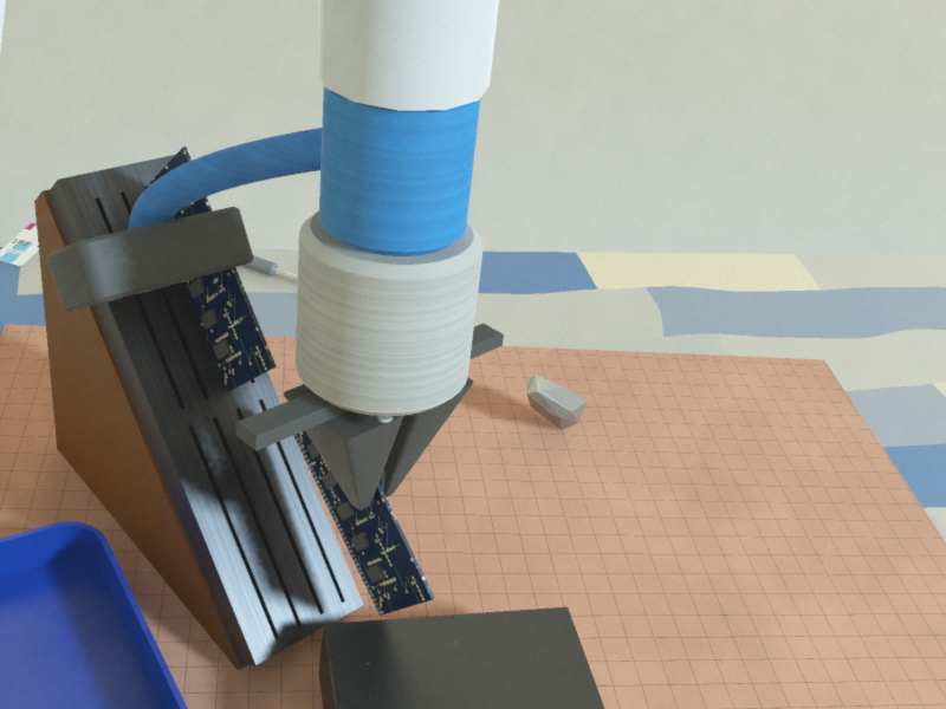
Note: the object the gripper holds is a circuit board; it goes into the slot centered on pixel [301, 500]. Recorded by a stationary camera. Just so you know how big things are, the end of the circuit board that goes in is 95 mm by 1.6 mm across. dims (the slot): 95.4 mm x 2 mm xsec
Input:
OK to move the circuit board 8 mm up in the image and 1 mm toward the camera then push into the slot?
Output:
Not yet. Swing the circuit board's back end 6° down in the image and 6° away from the camera, pivoting on its leading end. Then make that move, and guide it straight in.

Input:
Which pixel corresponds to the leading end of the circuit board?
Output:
(331, 511)

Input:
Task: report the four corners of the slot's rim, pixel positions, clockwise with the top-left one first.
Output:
(260, 404), (264, 403), (343, 597), (339, 599)

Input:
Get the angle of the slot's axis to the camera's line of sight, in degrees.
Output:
27°

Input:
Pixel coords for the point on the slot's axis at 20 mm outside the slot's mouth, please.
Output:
(322, 494)

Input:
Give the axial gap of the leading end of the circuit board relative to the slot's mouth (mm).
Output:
21 mm

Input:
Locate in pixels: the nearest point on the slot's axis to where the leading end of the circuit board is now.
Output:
(324, 494)

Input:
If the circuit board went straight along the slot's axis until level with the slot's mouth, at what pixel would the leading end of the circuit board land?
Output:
(309, 517)
